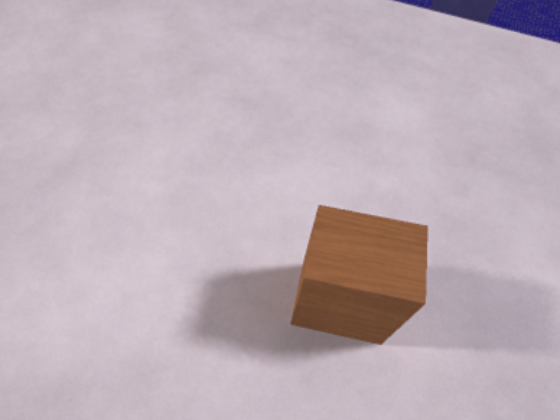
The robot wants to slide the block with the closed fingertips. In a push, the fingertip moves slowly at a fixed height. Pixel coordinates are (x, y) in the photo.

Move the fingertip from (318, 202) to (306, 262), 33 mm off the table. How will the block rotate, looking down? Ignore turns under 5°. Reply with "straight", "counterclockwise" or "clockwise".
counterclockwise

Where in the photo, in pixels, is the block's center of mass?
(352, 280)
